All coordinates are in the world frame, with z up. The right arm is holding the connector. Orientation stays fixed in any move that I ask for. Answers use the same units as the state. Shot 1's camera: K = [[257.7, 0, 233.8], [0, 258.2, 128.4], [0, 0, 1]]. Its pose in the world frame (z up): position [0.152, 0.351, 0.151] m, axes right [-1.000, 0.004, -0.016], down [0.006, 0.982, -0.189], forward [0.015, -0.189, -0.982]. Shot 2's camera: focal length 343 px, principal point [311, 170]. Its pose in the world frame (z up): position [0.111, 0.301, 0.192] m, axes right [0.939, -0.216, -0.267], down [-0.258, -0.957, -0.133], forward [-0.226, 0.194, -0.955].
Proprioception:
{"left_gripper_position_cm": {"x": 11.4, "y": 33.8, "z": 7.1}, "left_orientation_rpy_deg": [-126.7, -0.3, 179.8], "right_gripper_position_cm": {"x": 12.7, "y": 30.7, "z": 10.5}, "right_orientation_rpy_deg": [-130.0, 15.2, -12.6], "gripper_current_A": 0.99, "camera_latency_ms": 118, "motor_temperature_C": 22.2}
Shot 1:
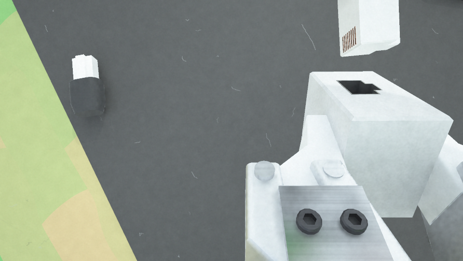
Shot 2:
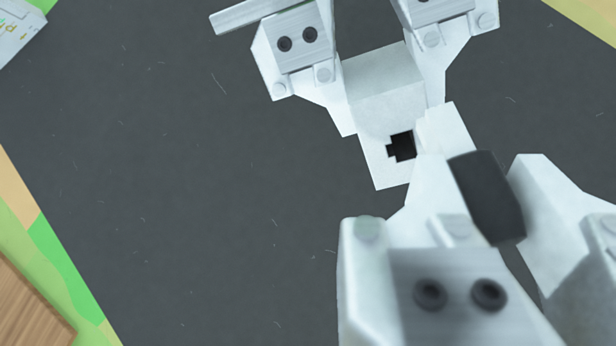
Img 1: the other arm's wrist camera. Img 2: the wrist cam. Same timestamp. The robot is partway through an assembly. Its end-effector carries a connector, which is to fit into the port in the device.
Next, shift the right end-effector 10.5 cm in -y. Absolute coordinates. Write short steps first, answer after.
Now at {"x": 12.7, "y": 30.7, "z": 10.5}
Move by {"x": 0.0, "y": -10.5, "z": 0.0}
x: 12.7 + 0.0 = 12.7
y: 30.7 - 10.5 = 20.2
z: 10.5 + 0.0 = 10.5
=> {"x": 12.7, "y": 20.2, "z": 10.5}

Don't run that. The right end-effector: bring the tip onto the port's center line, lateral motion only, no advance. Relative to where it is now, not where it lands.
{"x": -0.9, "y": -1.2, "z": -1.5}
